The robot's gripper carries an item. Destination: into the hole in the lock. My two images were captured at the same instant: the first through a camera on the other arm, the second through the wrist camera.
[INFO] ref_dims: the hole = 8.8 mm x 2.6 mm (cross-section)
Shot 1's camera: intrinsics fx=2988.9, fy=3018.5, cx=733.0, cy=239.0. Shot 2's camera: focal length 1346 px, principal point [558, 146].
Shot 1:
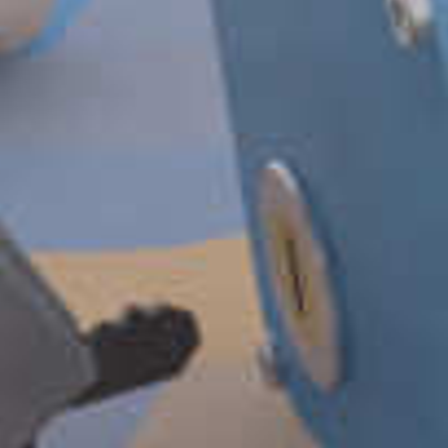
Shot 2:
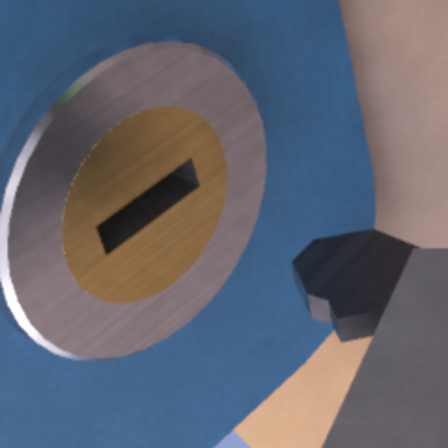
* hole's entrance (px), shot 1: [296, 277]
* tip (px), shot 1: [197, 326]
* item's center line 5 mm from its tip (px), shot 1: [148, 340]
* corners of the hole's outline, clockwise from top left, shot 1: [286, 232], [293, 241], [306, 322], [298, 313]
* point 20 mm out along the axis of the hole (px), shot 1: [101, 327]
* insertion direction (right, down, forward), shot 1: [0.90, -0.24, 0.36]
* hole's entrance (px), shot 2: [149, 205]
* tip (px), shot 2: [304, 262]
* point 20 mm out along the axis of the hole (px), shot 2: [365, 302]
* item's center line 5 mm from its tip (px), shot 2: [362, 286]
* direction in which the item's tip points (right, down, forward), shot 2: [-0.87, -0.31, 0.38]
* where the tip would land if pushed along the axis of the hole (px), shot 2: [207, 219]
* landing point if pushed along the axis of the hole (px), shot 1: [289, 302]

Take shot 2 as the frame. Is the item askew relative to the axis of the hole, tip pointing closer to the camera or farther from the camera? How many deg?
closer, 7°

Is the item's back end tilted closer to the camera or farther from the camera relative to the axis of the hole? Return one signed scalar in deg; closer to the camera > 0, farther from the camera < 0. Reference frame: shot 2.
-7

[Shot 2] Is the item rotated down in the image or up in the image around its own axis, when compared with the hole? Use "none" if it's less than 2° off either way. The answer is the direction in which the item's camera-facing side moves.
none

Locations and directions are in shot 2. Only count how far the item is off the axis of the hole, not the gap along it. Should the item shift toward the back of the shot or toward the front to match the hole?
Toward the front

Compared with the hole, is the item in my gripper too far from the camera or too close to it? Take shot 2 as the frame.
It's too far from the camera.
